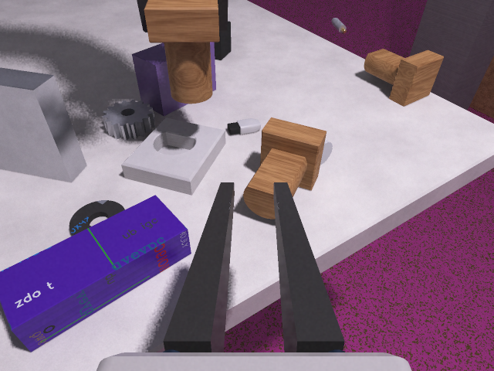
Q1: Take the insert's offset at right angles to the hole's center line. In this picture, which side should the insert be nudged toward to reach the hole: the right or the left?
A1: It should be nudged toward the left.
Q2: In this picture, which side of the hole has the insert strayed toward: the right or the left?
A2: It has strayed toward the right.
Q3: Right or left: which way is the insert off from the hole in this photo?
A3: It's off to the right.
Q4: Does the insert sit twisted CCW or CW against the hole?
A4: It sits twisted 23.8° CCW.
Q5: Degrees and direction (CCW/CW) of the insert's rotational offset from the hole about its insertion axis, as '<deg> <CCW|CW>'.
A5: 23.8 CCW
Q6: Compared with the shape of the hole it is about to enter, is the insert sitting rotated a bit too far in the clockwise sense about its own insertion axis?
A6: No
